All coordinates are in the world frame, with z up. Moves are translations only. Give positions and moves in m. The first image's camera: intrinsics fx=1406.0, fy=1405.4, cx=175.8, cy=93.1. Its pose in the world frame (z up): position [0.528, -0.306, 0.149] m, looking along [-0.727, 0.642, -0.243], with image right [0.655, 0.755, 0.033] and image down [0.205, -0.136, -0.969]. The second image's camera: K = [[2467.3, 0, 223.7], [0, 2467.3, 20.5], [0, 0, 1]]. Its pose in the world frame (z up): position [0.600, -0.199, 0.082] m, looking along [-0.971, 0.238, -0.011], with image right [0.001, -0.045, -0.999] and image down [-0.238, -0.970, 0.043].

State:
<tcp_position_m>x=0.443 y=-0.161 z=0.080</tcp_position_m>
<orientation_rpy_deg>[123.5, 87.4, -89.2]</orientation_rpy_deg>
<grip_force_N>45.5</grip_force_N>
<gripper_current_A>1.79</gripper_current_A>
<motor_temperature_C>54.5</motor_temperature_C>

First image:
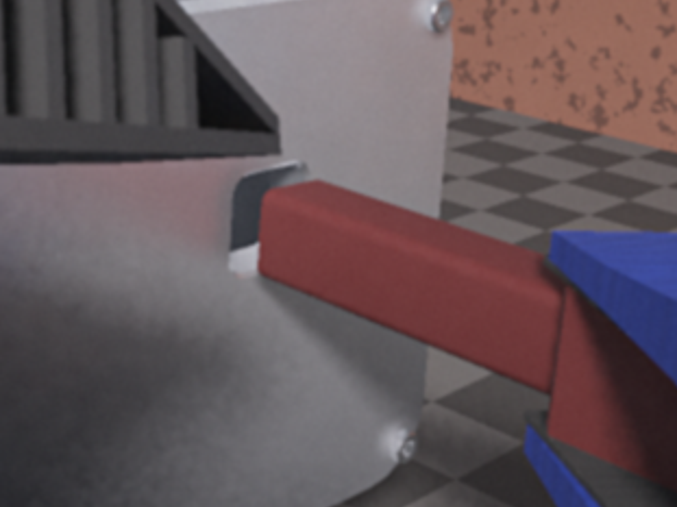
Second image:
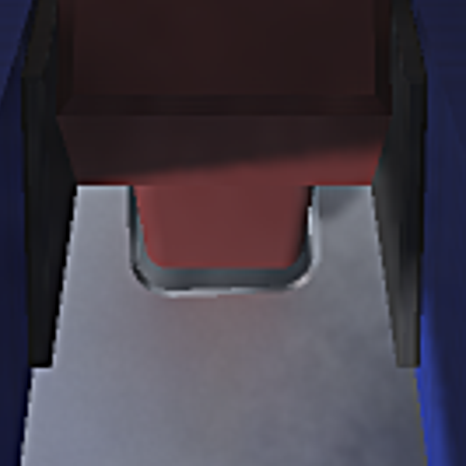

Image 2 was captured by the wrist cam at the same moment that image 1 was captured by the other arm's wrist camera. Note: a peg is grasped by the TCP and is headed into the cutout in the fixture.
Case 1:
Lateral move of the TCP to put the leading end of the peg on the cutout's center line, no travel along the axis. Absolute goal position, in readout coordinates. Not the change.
x=0.443 y=-0.161 z=0.080

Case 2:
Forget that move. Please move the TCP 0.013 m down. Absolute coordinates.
x=0.443 y=-0.161 z=0.067
